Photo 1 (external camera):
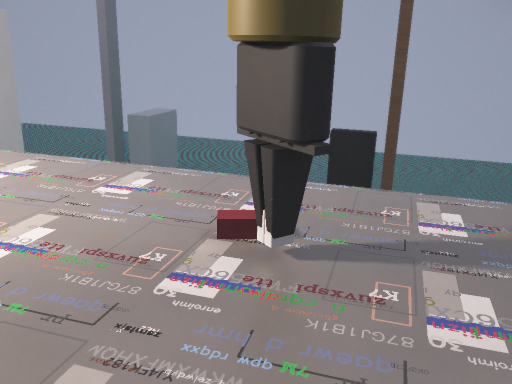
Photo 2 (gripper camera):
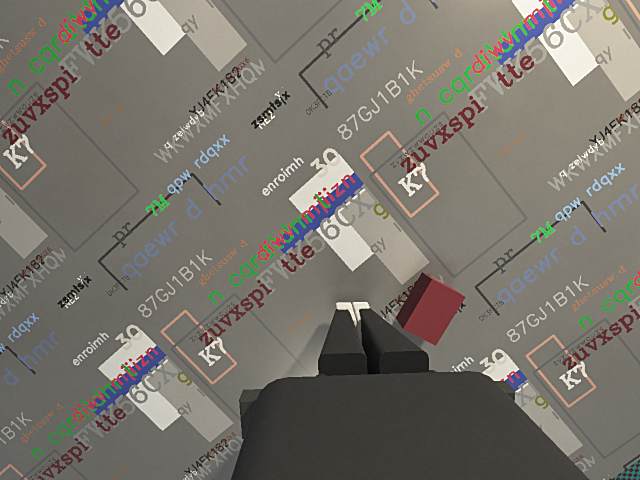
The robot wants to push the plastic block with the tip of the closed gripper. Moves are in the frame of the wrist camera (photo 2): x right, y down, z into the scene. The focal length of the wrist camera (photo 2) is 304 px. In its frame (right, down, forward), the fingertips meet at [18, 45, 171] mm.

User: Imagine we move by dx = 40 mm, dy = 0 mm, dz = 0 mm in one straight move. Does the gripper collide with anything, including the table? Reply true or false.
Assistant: true

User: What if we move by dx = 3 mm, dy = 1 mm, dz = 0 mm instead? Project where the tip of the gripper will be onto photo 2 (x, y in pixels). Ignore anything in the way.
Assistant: [356, 321]

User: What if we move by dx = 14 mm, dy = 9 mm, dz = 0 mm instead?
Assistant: [375, 335]

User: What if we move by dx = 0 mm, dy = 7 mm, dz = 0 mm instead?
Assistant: [351, 332]
